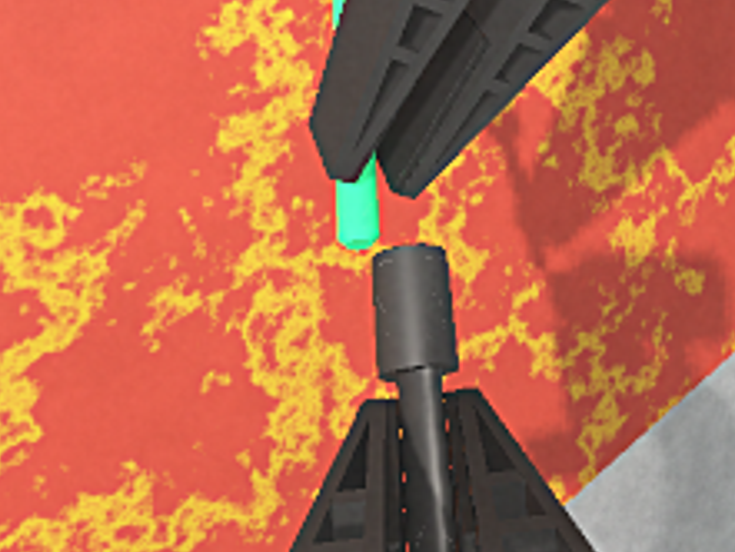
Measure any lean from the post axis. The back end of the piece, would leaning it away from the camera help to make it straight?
No

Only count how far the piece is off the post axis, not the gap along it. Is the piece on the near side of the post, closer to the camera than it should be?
No

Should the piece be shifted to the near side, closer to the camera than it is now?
Yes

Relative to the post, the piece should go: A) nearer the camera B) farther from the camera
A

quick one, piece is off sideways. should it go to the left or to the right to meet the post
to the left

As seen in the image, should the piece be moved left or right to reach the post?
Left

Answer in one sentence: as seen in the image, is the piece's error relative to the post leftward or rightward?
Its error is rightward.
